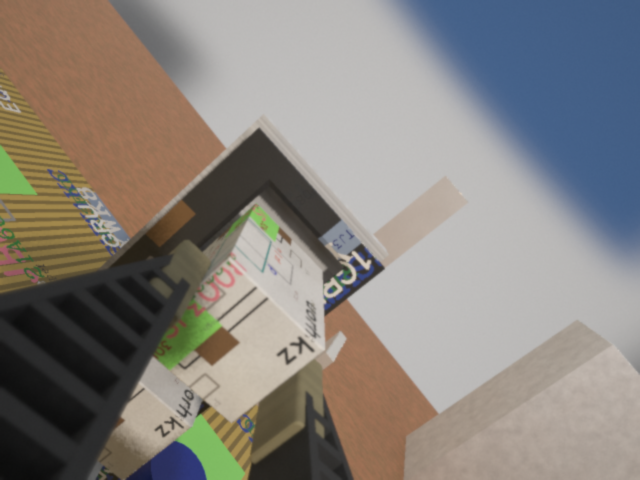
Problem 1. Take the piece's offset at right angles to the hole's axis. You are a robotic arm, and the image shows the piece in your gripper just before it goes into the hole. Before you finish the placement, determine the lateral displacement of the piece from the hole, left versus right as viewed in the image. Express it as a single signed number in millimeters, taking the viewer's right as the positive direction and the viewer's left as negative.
-3 mm
